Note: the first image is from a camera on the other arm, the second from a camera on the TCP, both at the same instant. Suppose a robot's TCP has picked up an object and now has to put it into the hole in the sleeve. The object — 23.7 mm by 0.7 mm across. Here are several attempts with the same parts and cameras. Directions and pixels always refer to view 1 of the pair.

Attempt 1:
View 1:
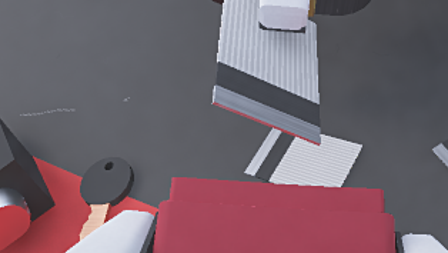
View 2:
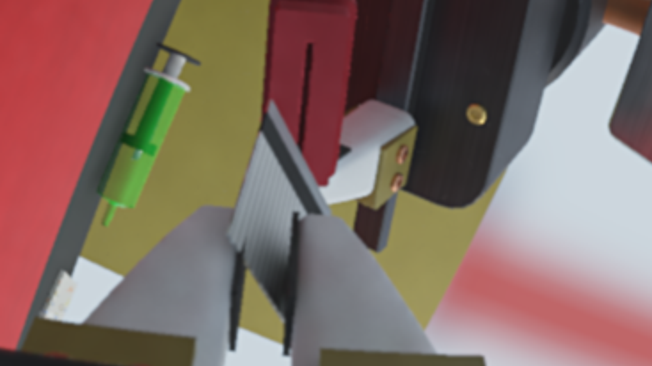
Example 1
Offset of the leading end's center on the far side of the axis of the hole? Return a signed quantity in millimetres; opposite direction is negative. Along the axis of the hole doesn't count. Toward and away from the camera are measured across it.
0.0

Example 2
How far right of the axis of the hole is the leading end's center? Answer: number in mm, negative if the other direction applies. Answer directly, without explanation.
-2.2

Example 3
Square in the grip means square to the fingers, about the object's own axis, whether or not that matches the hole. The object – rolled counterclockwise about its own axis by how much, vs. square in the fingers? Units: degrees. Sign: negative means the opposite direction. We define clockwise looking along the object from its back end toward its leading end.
30

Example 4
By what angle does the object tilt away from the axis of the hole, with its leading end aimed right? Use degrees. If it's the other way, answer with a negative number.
2

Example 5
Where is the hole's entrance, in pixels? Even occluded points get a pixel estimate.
(276, 199)

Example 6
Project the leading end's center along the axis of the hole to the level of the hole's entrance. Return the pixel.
(264, 199)

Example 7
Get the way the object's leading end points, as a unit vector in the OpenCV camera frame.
[0.00, 0.78, -0.62]

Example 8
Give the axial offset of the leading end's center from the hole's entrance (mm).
15.4 mm

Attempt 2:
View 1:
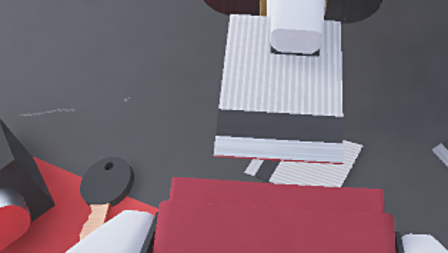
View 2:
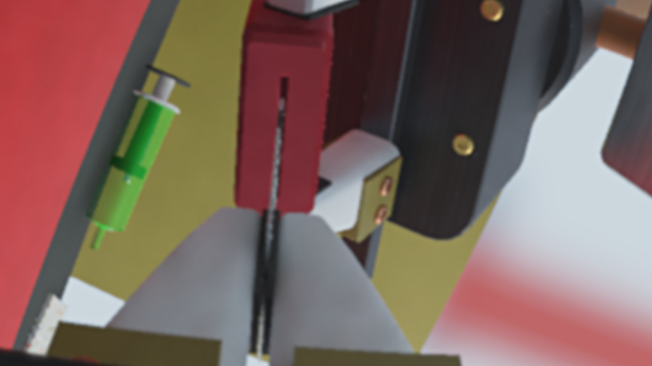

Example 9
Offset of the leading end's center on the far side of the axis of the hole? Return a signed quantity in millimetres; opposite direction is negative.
0.0

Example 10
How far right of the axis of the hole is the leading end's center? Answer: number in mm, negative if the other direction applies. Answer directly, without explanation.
0.0

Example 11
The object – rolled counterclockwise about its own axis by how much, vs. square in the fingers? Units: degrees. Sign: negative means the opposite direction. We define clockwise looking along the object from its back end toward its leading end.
0

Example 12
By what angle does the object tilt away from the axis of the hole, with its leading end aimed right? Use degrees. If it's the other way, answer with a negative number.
0

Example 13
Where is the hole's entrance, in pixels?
(276, 199)

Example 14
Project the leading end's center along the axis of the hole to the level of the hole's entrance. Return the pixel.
(276, 199)

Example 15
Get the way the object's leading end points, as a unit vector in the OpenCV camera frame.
[-0.03, 0.83, -0.55]

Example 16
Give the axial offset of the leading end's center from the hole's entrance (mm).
8.0 mm

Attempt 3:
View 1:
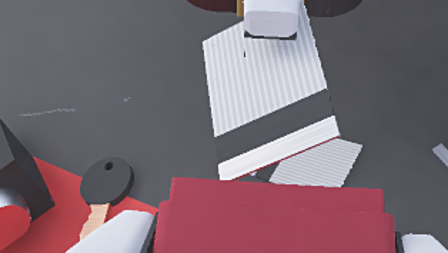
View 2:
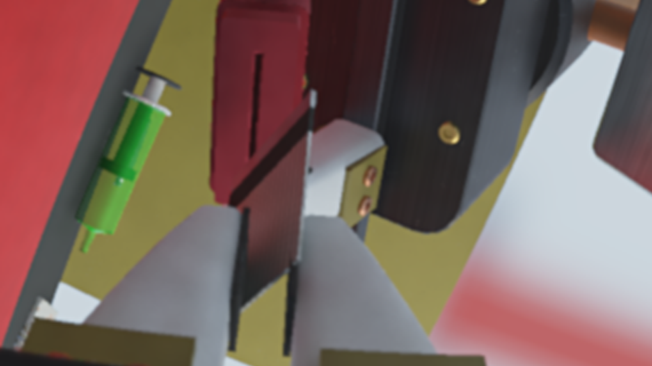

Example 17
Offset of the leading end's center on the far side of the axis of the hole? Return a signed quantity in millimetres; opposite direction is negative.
-3.5

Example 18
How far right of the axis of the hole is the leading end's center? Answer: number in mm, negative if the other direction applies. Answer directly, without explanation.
0.0

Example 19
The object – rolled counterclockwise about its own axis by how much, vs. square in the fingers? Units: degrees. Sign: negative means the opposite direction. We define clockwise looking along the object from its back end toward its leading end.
-30

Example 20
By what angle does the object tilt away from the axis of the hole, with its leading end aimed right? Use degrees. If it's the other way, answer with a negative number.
12

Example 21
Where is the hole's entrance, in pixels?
(276, 199)

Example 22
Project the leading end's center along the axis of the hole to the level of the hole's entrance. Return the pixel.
(277, 191)

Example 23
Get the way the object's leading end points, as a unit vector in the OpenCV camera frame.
[0.18, 0.81, -0.56]

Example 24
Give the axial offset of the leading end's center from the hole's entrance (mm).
5.9 mm
